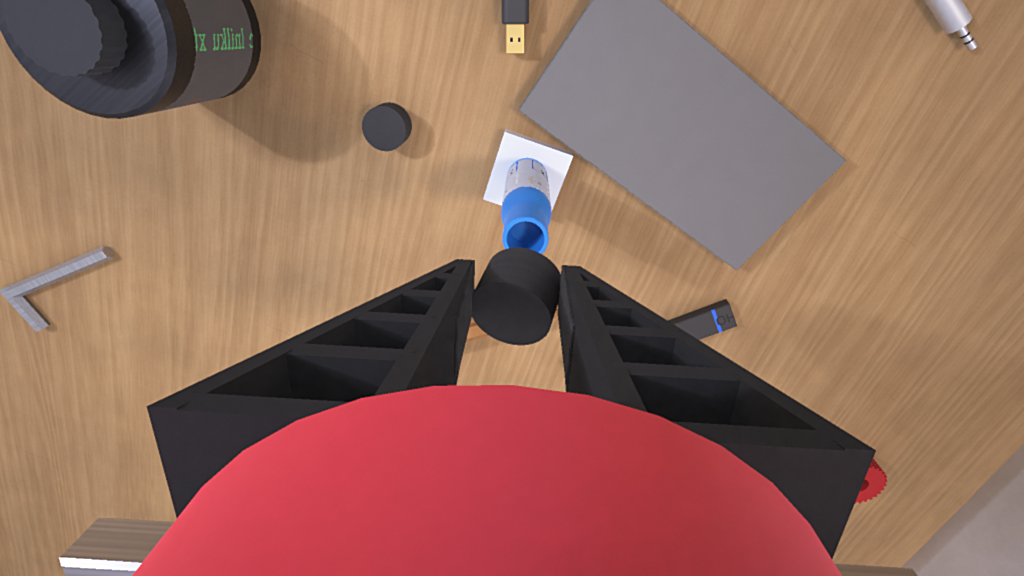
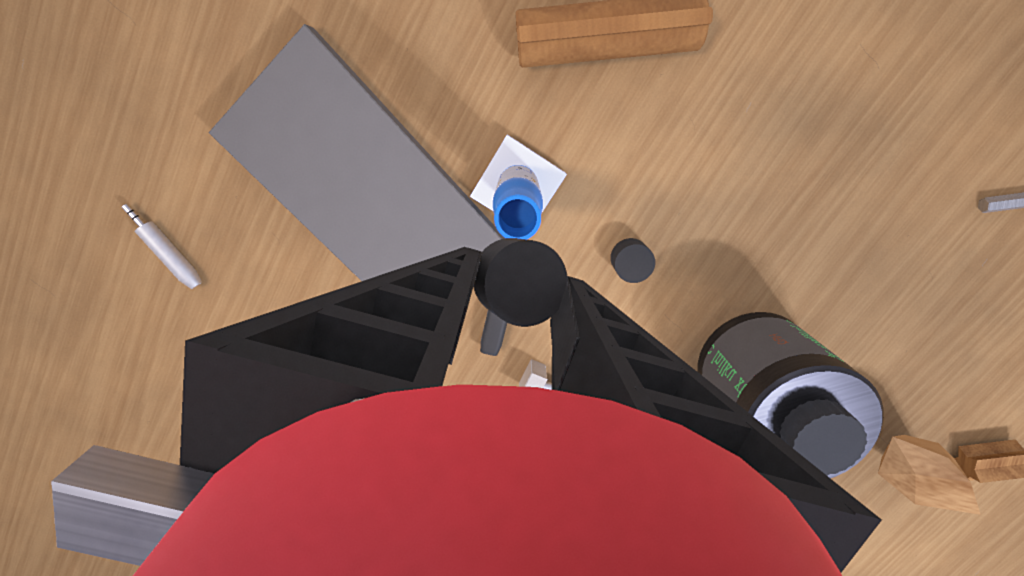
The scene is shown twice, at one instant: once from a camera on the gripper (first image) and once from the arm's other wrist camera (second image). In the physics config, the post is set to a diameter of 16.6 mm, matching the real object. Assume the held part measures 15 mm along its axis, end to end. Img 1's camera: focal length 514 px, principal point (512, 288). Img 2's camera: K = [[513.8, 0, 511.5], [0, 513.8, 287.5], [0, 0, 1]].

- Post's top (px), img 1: (525, 239)
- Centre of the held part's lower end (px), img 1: (524, 279)
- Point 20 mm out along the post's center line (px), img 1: (524, 261)
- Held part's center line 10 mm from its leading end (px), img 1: (514, 303)
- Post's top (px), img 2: (517, 218)
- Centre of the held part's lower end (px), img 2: (510, 277)
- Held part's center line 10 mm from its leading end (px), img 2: (521, 281)
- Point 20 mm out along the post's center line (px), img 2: (517, 230)
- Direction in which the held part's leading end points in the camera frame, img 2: [-0.28, -0.13, 0.95]
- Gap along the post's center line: 47.4 mm
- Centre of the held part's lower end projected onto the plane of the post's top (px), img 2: (512, 236)
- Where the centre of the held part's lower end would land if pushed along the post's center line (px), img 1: (526, 221)
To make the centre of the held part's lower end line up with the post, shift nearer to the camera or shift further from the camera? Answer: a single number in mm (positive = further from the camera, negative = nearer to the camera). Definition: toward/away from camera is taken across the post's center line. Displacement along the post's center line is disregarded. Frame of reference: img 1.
6.9
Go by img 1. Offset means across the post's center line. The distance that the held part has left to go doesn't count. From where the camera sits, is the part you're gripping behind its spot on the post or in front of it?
In front
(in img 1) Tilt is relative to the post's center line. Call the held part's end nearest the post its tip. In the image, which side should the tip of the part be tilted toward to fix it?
Left
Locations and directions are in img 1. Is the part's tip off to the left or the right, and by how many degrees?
The right, 14°
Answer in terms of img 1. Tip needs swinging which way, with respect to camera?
Away from the camera.
